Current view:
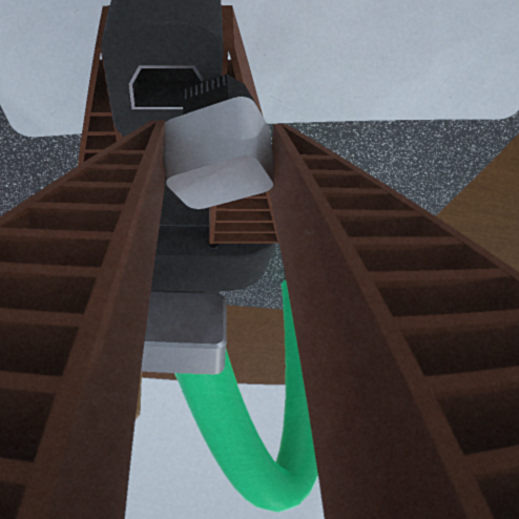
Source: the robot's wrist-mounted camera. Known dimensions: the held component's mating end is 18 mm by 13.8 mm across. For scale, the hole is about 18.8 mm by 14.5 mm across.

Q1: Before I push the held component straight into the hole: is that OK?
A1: Not yet. Swing the held component's tail end 2° to the near side, pivoting on its leading end. Turn it 27° clockwise, as seen from its tail end. Shift the held component 12.7 mm left and 2.5 mm to the near side. Then push it straight in.
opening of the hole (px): x=167, y=88
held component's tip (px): x=215, y=97
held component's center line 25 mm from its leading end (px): x=219, y=173
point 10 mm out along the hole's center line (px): x=166, y=115

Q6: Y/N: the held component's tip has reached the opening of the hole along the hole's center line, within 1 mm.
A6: yes
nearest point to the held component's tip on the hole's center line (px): x=167, y=89
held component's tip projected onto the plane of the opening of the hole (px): x=215, y=95
